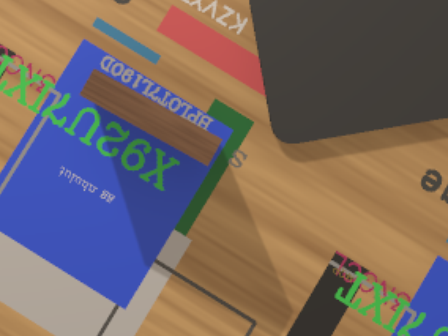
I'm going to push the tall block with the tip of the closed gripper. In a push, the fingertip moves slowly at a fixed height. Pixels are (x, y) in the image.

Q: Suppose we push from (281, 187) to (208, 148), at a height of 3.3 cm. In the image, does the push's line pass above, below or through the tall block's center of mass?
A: Through it

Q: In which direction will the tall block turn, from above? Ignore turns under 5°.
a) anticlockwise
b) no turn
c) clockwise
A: b
